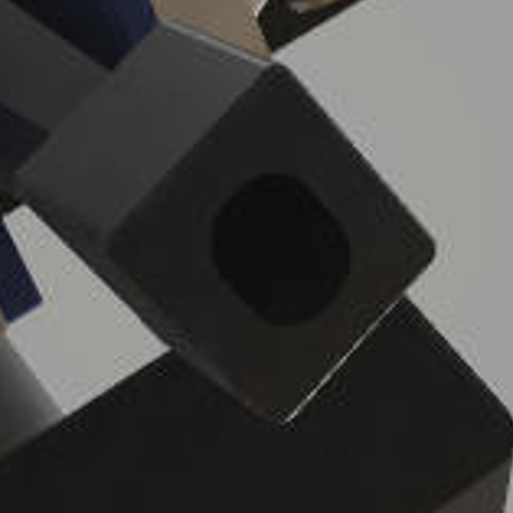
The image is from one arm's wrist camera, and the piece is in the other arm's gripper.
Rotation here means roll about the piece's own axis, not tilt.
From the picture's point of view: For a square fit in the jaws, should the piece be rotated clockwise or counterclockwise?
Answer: clockwise
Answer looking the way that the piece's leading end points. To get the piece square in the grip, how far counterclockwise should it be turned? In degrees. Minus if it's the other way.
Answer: 17
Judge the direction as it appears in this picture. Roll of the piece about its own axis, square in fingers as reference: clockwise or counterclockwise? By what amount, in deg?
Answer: 17 deg counterclockwise
